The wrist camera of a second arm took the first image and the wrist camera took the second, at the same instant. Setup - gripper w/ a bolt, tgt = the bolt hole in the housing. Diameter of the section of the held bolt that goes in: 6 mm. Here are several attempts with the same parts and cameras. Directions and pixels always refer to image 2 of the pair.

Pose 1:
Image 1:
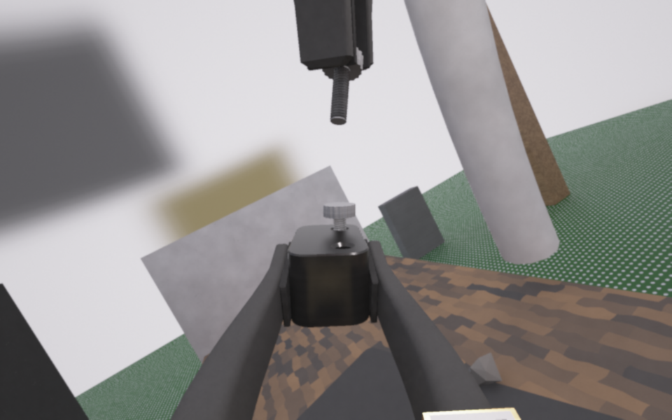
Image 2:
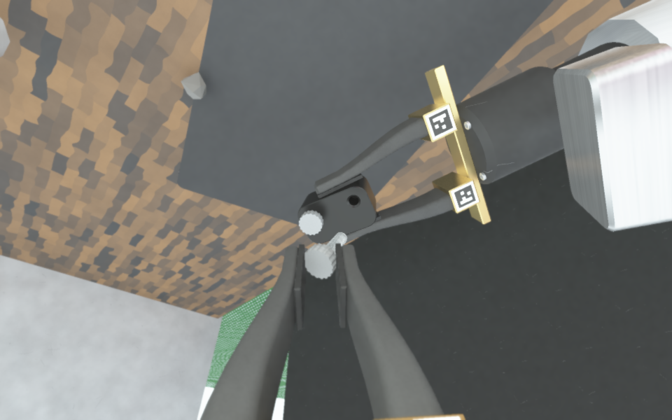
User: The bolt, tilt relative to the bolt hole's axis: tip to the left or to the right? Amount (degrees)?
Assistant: right, 19°
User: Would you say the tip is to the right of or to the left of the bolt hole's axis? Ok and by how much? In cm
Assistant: left, 0.28 cm
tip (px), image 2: (341, 237)
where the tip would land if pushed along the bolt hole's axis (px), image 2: (348, 204)

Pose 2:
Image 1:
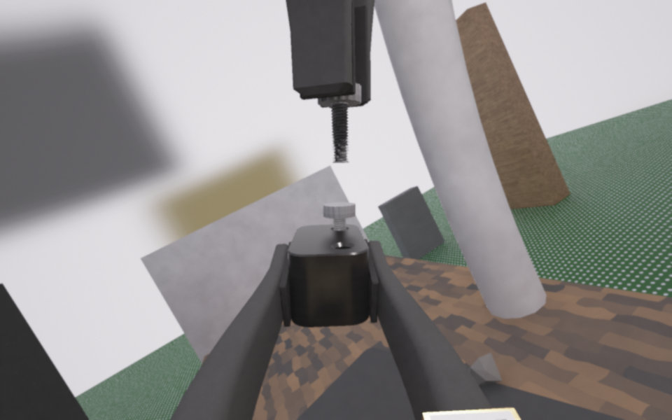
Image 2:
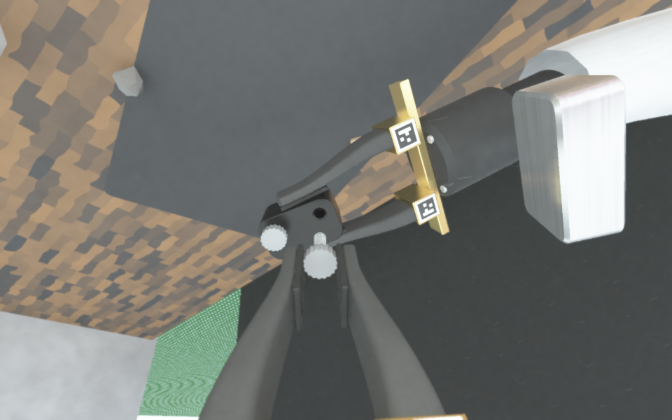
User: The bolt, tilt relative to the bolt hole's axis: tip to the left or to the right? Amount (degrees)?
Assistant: 0°
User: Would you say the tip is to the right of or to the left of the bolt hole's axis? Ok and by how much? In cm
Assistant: 0.00 cm
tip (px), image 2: (319, 237)
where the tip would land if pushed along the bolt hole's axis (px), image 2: (319, 214)

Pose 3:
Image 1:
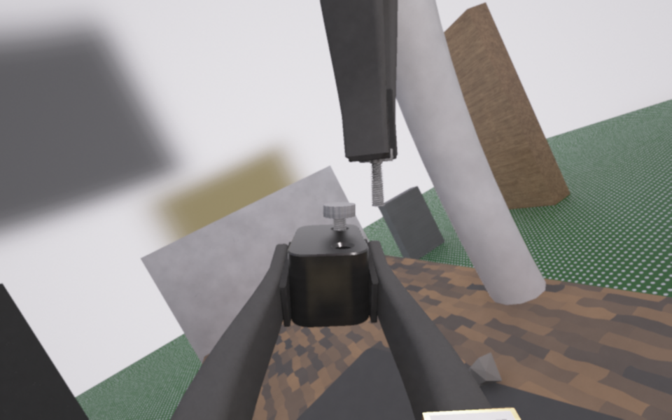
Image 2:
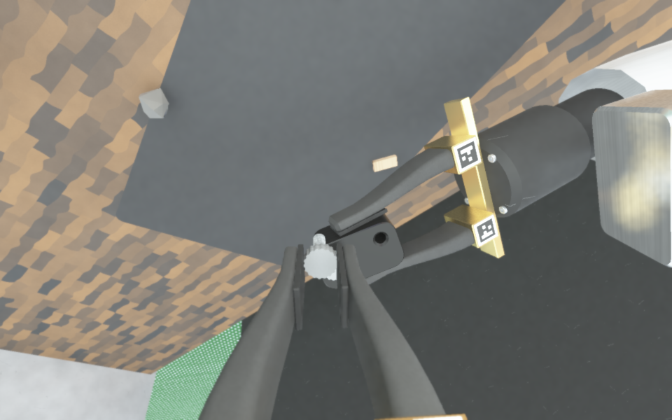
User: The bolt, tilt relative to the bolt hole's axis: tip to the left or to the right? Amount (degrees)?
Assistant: right, 1°
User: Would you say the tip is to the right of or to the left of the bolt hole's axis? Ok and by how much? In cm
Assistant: left, 3.02 cm
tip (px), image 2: (319, 238)
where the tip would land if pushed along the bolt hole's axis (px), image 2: (318, 231)

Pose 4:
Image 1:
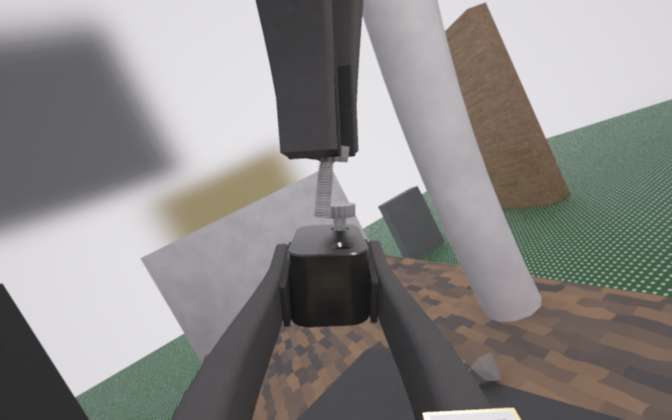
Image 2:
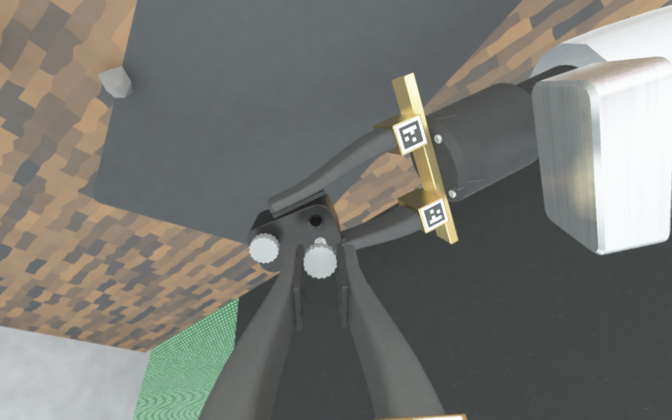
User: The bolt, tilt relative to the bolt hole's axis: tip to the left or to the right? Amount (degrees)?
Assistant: right, 1°
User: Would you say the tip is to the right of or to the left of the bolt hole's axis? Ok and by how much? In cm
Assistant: right, 0.24 cm
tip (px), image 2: (320, 242)
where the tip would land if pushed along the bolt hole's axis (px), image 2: (320, 233)
